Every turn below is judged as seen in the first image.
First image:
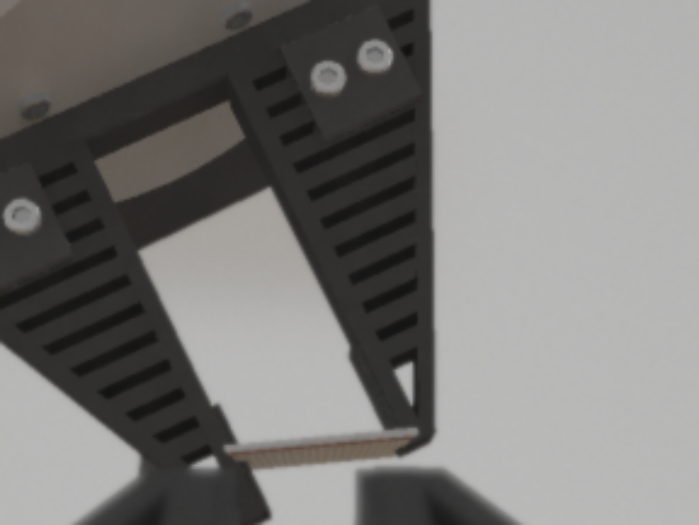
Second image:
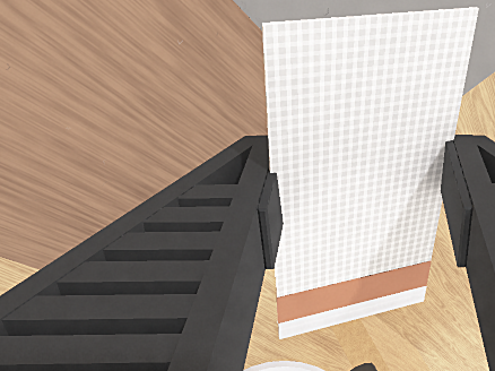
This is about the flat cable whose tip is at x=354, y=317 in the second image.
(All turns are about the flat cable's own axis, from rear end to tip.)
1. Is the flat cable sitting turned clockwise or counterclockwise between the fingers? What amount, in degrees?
20° clockwise
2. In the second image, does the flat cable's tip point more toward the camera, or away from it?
Away
